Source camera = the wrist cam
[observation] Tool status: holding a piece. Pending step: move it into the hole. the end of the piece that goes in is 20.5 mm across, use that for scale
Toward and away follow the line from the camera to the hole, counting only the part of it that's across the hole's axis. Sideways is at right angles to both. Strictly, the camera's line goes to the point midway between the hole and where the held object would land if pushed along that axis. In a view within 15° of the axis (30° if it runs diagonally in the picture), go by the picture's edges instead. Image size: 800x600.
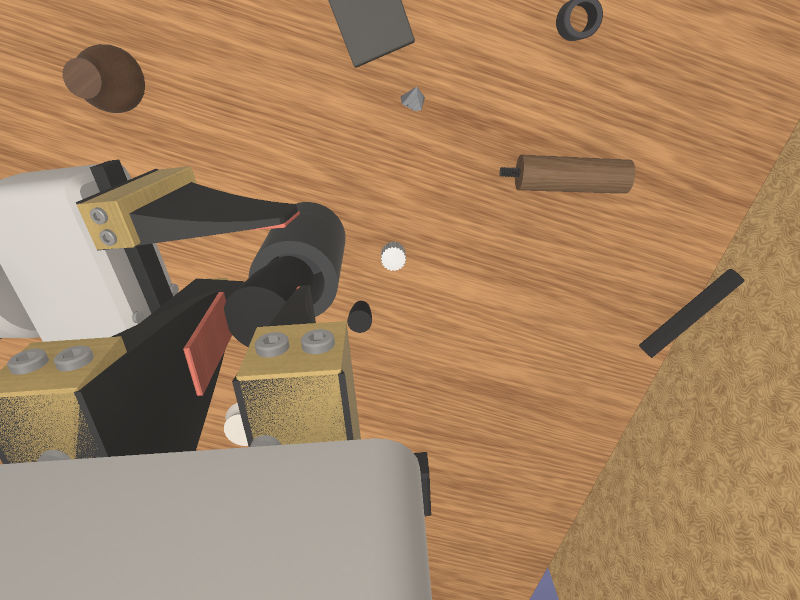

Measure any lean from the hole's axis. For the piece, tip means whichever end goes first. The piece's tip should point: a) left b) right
a

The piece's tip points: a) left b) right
b

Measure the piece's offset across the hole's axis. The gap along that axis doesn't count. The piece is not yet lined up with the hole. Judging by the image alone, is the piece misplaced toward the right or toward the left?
Toward the left

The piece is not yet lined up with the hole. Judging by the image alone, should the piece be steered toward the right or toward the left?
Toward the right

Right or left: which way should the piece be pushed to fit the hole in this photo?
It should be pushed to the right.

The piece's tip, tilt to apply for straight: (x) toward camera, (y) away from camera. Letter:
y

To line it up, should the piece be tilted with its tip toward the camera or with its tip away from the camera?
Tilt it 4° with its tip away from the camera.

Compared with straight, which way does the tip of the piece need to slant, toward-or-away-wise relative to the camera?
Away from the camera

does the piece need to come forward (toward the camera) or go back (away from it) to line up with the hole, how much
back, 2.2 mm

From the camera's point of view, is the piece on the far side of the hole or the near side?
The near side

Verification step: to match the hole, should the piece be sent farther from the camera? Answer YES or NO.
YES
